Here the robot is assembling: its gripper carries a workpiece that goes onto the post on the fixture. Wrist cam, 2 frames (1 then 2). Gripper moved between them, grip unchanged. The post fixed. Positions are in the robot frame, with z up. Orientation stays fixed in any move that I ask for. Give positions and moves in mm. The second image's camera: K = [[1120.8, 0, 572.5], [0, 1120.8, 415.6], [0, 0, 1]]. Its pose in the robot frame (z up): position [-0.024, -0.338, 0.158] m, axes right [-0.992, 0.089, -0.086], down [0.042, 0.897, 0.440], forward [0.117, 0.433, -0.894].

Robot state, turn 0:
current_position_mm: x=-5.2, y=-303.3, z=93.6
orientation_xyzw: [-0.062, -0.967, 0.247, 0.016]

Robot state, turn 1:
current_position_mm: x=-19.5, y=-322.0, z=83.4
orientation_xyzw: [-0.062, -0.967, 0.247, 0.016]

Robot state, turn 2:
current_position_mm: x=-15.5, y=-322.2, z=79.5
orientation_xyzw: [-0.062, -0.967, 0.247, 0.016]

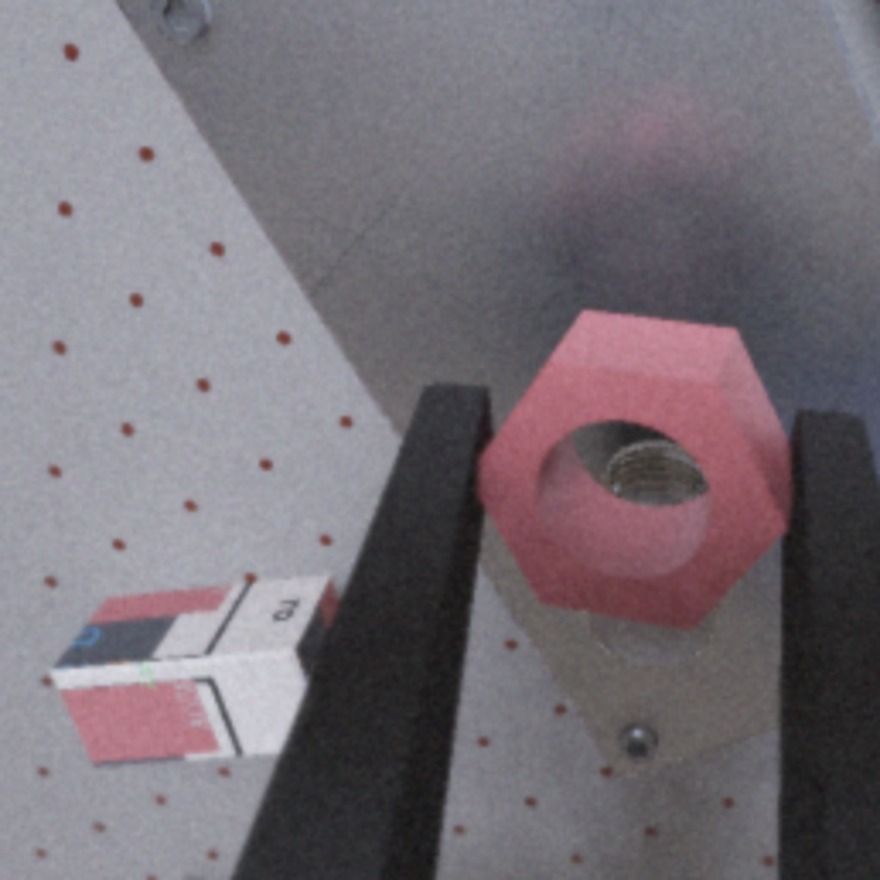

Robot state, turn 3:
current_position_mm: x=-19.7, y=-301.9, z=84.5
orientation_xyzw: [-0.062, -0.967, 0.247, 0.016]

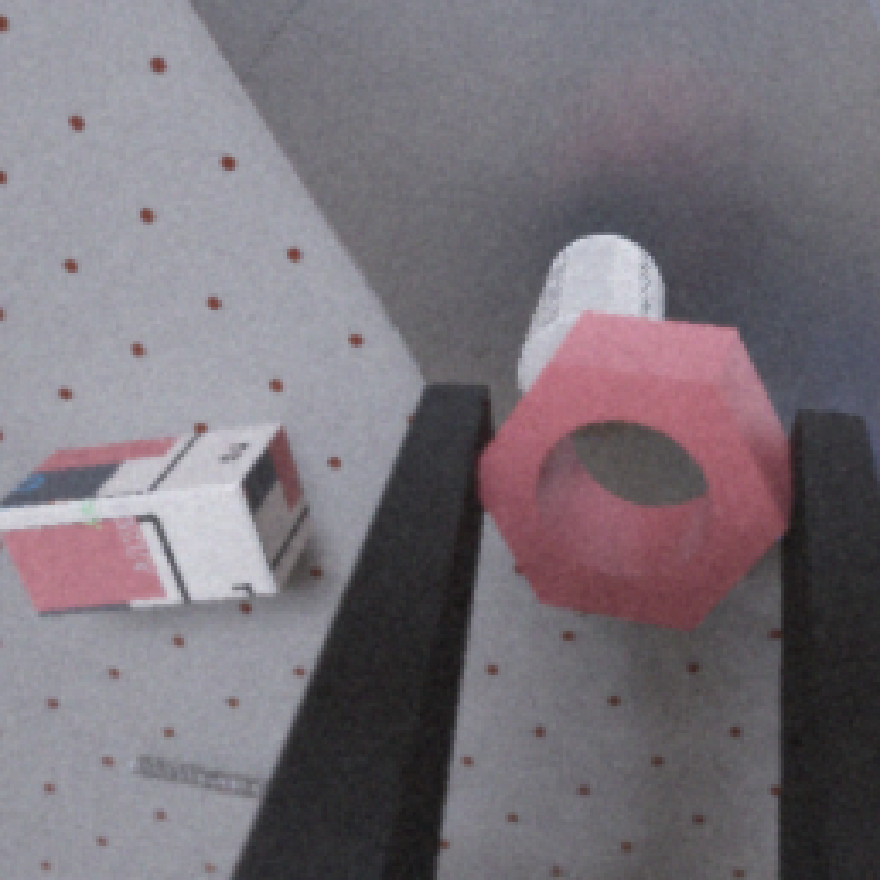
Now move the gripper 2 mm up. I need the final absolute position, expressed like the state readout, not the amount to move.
x=-19.7, y=-301.9, z=86.5
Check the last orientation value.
[-0.062, -0.967, 0.247, 0.016]
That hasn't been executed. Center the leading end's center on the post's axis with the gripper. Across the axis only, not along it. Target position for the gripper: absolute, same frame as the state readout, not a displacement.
x=-14.4, y=-302.9, z=84.5
